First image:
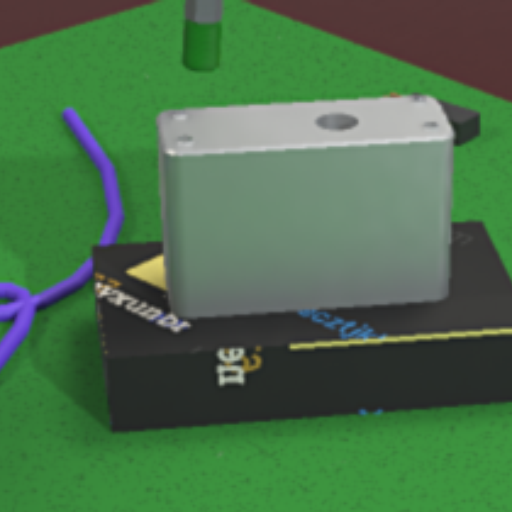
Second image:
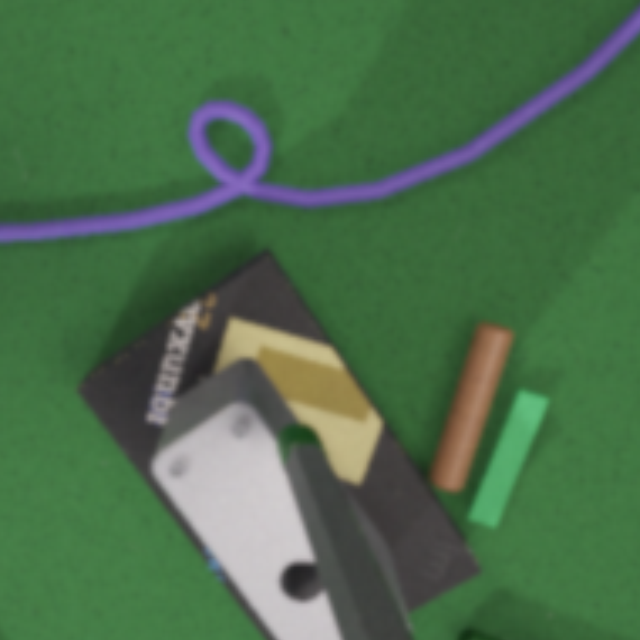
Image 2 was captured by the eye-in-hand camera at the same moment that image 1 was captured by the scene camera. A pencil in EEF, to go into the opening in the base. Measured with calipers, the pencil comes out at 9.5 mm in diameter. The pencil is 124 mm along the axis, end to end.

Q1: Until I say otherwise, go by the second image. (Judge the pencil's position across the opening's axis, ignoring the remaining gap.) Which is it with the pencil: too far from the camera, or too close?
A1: Too close to the camera, 36.8 mm.
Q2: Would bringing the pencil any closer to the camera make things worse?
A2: Yes
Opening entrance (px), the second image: x=302, y=581
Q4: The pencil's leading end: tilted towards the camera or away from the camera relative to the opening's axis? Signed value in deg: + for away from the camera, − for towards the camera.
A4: -3
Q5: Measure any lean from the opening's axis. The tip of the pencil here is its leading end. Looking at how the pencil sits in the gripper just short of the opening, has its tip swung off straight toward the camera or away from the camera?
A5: Its tip has swung 3° toward the camera.
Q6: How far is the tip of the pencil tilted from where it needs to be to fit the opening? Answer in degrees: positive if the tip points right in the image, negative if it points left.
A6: -6°
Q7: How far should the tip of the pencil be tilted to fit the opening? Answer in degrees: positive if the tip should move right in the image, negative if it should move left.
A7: +6°
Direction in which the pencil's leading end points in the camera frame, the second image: [-0.04, -0.32, 0.95]
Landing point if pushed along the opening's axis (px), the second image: x=296, y=429
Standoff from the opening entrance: 8.3 mm
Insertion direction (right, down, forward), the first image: [-0.01, 0.82, 0.57]
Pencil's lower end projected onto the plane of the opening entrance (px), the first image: x=201, y=99
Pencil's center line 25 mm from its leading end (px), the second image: x=317, y=490
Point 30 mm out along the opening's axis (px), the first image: x=337, y=2
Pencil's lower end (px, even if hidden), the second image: x=297, y=441
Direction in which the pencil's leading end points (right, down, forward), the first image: [-0.09, 0.86, 0.49]
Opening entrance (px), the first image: x=336, y=121
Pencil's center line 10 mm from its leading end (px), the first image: x=202, y=28
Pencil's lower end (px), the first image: x=200, y=67
